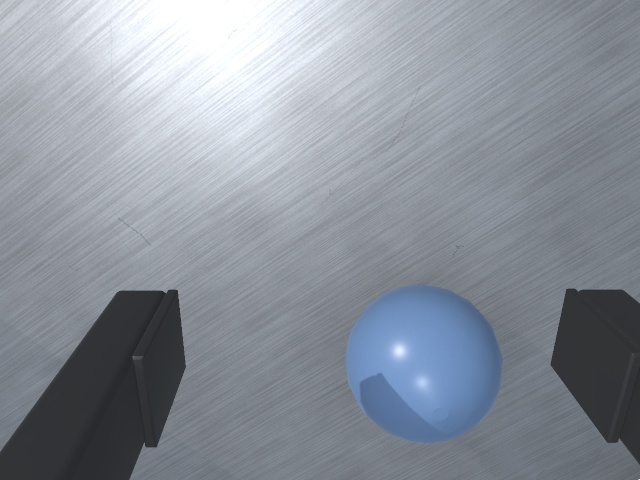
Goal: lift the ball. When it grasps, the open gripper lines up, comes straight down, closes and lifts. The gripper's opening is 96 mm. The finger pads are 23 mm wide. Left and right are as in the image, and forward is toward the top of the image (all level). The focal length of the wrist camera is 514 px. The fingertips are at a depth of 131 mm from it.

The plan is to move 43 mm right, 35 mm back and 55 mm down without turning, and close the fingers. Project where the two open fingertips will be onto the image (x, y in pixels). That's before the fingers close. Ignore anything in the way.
(337, 329) and (586, 328)

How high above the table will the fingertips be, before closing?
32 mm

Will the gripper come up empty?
No
